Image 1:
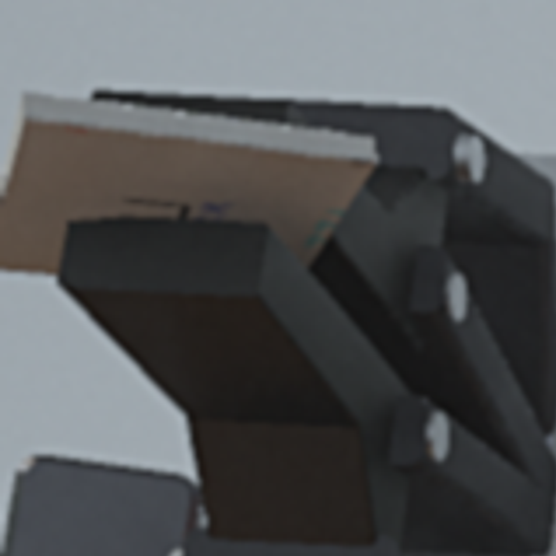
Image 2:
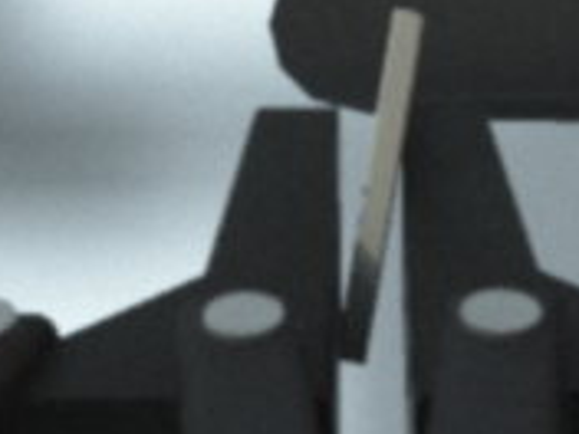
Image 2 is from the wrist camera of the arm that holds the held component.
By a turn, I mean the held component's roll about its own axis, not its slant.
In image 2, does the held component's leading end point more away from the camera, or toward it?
Away

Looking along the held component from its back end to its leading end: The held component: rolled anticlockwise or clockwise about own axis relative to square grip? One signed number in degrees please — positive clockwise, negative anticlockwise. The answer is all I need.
+10

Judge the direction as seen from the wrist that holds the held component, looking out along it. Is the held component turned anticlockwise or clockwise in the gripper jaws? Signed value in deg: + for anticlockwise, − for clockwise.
-10

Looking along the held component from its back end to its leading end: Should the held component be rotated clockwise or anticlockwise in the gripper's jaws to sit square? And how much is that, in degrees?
Anticlockwise, 10°

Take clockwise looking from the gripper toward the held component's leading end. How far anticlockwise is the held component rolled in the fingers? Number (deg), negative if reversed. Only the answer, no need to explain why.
-10
